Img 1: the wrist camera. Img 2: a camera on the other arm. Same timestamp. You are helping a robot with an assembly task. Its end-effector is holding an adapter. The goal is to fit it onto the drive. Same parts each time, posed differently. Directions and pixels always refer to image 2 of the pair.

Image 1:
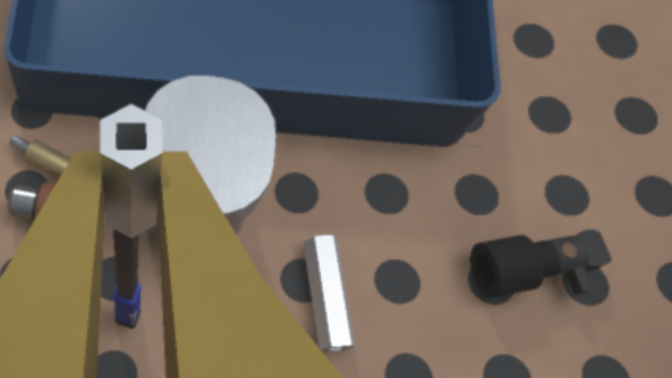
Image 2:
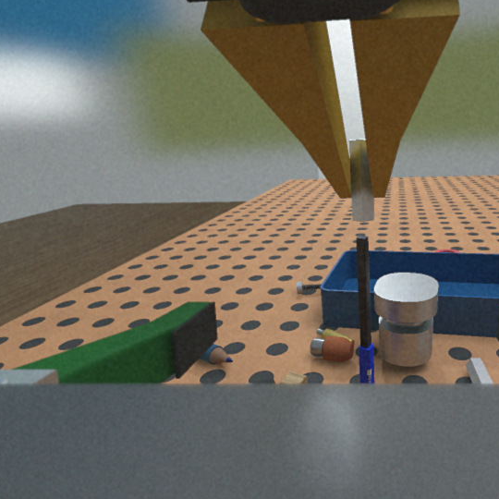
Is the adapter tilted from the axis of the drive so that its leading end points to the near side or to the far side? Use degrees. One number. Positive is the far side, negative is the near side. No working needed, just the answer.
0
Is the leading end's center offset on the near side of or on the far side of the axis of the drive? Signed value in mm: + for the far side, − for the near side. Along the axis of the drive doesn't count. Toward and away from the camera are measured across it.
-1.6
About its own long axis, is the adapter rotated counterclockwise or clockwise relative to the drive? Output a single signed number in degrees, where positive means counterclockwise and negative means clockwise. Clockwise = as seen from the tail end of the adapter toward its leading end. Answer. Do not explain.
19
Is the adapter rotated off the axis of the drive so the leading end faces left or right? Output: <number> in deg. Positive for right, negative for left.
0
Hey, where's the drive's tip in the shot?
(362, 237)

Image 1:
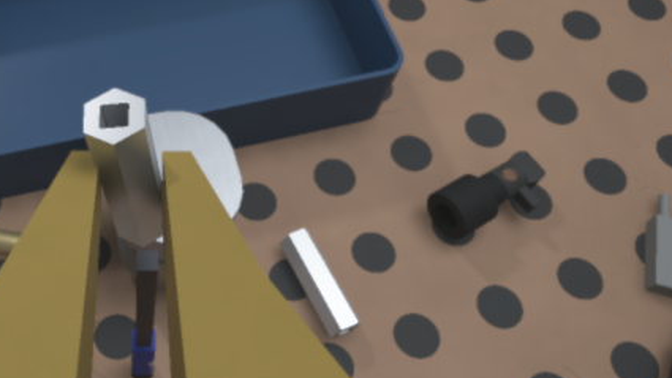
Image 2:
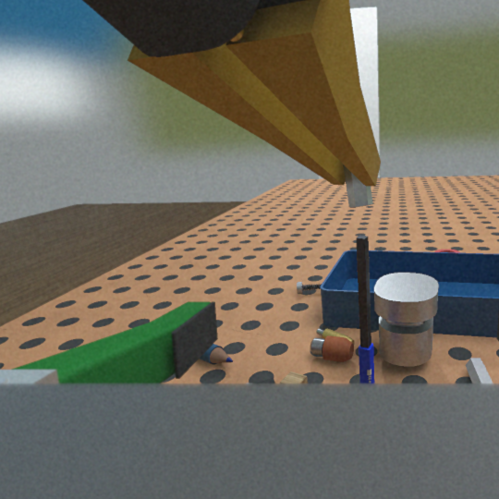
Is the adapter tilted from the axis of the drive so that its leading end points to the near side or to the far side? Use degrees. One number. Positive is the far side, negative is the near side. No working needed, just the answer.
-8
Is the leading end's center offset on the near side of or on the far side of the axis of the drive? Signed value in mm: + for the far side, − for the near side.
3.5
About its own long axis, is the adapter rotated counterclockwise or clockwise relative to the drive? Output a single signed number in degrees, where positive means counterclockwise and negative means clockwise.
0
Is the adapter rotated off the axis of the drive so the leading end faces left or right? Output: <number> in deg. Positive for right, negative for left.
6
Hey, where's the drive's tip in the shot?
(362, 237)

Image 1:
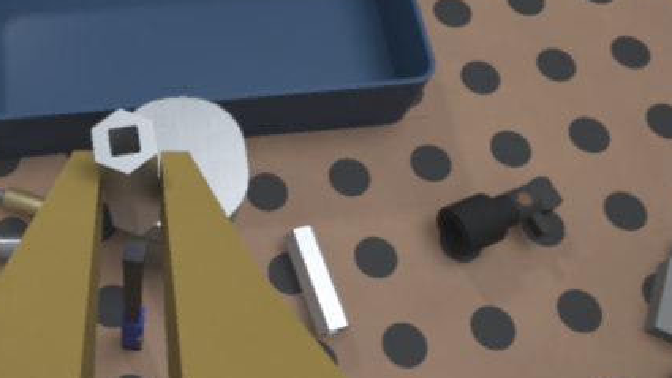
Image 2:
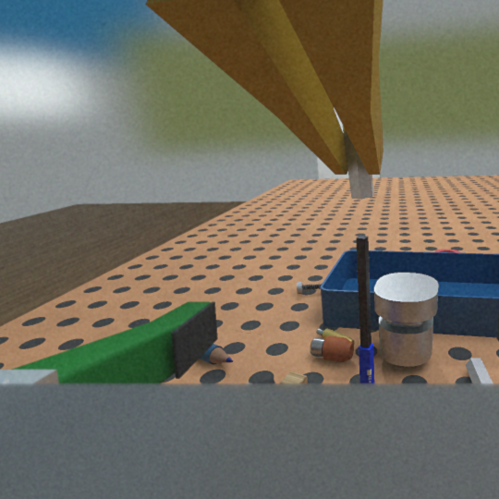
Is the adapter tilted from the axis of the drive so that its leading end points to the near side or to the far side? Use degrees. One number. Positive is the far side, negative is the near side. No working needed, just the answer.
2
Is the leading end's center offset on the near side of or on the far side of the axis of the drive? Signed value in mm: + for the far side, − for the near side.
3.2
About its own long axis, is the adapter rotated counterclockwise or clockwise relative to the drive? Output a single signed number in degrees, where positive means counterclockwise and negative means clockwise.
15
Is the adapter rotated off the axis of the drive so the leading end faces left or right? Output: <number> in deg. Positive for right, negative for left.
5
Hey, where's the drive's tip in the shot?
(362, 237)
